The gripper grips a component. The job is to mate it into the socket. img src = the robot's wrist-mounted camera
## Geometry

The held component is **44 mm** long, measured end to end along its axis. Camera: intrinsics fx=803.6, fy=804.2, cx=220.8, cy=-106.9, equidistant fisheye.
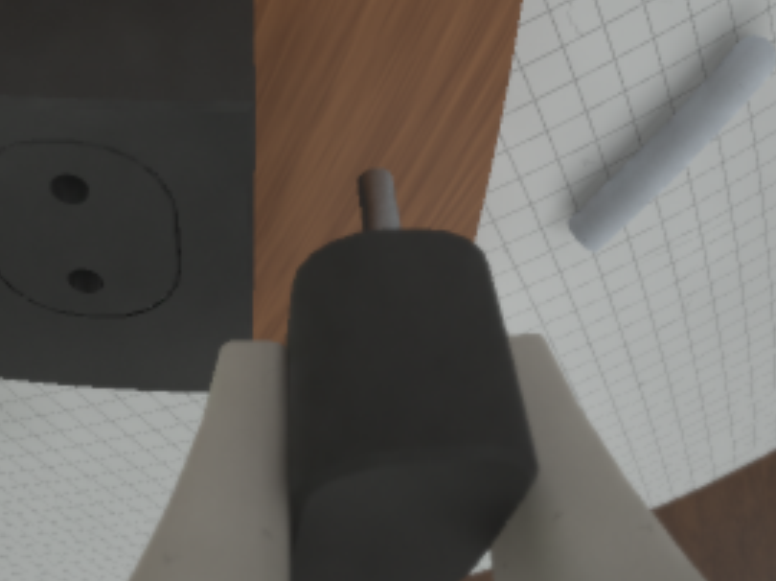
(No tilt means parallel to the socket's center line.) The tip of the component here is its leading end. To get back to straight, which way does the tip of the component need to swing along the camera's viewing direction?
Away from the camera
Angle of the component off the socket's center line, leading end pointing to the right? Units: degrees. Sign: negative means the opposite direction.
+2
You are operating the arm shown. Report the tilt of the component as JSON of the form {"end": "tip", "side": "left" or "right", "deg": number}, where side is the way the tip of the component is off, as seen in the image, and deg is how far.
{"end": "tip", "side": "right", "deg": 2}
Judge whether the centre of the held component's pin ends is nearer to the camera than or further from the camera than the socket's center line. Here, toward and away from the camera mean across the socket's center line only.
Nearer
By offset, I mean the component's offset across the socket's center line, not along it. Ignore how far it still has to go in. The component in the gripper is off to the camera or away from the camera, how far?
To the camera, 10.9 mm.
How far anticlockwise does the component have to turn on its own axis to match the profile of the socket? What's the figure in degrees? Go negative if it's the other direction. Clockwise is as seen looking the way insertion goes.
+1
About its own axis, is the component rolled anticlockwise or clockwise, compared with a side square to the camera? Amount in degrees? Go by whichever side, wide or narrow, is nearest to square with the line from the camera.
11° clockwise
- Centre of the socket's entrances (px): (77, 238)
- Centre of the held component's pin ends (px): (365, 231)
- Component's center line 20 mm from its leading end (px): (379, 355)
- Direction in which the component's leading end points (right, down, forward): [0.06, -0.37, 0.93]
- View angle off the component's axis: 46°
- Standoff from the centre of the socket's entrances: 7.0 mm
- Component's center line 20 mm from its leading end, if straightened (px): (385, 353)
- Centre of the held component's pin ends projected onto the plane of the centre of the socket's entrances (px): (359, 196)
